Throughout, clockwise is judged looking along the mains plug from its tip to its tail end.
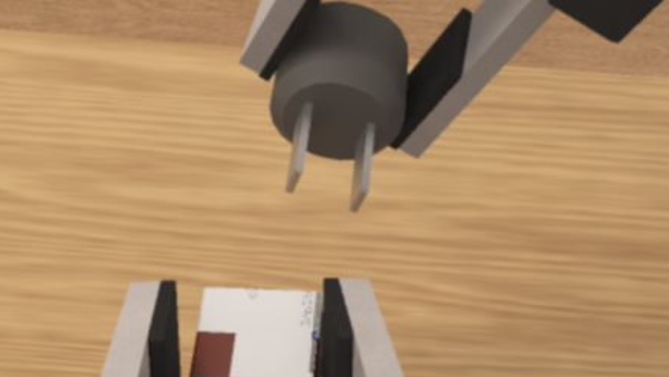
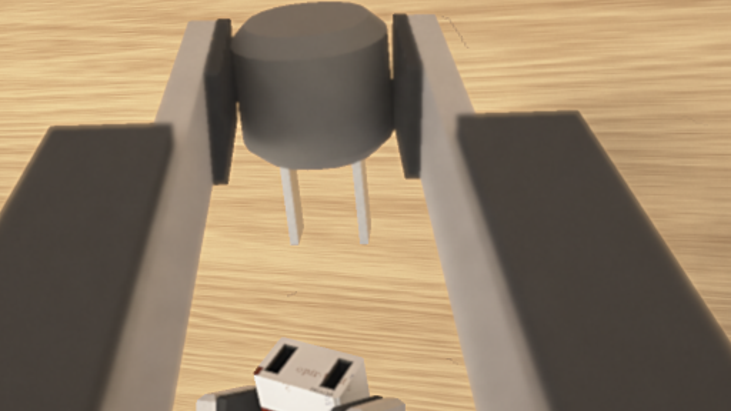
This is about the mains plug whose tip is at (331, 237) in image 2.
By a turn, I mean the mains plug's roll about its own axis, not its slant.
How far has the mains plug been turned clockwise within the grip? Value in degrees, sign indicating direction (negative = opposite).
-9.1
